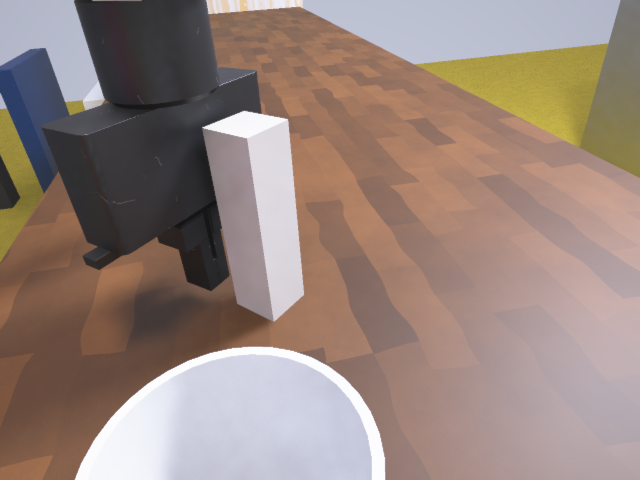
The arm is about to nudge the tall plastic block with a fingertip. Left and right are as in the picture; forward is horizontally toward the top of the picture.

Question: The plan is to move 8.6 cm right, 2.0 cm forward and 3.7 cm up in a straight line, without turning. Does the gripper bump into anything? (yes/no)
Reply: yes
